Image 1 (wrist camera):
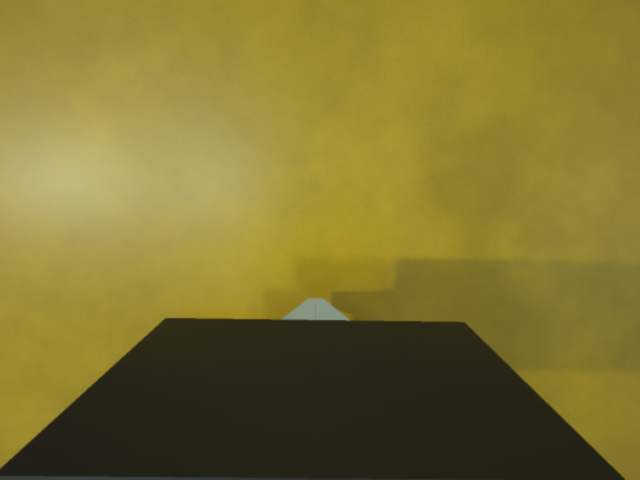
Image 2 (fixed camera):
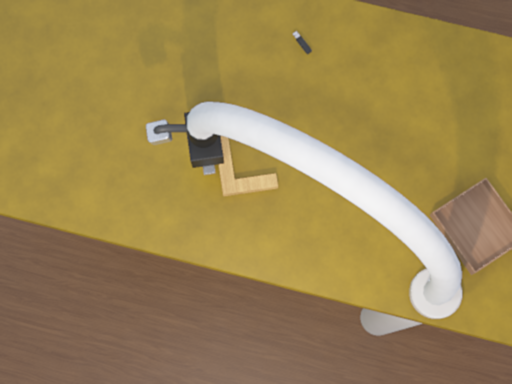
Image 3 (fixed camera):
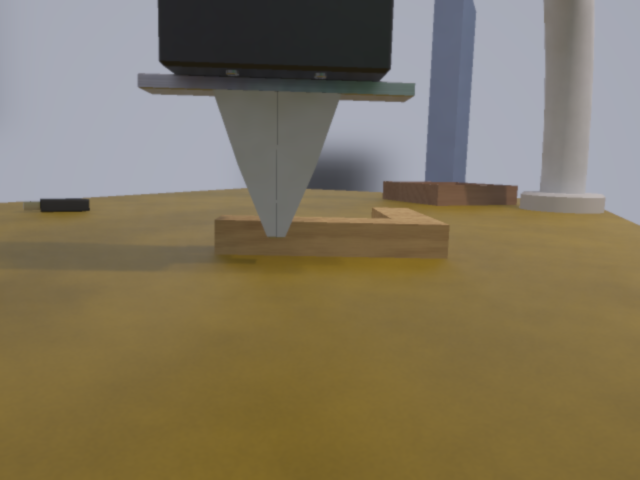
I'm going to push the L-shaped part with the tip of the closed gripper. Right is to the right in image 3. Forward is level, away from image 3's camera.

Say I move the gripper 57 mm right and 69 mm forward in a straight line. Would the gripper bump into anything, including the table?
Yes
